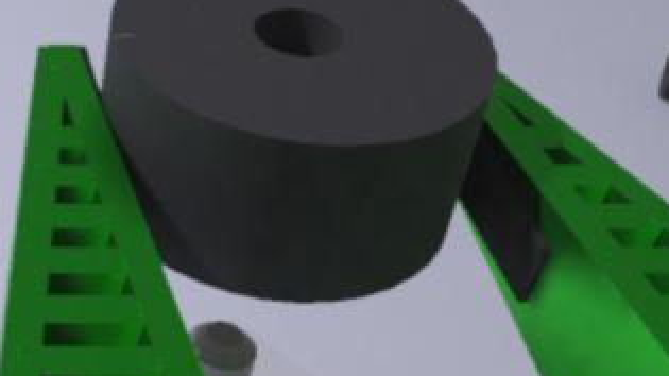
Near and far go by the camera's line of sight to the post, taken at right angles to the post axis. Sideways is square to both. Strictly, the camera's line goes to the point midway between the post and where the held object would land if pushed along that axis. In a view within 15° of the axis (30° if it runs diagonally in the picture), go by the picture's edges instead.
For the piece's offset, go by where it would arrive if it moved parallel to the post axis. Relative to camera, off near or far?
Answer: Far
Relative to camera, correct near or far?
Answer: Near
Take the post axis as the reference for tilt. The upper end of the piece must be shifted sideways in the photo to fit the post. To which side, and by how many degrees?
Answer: Right, 1.6°
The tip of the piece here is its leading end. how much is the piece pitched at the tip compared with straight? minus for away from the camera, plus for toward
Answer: -2.0°
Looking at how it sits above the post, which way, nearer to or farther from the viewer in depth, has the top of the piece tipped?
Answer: Toward the viewer
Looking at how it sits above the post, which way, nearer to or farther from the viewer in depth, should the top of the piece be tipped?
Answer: Away from the viewer
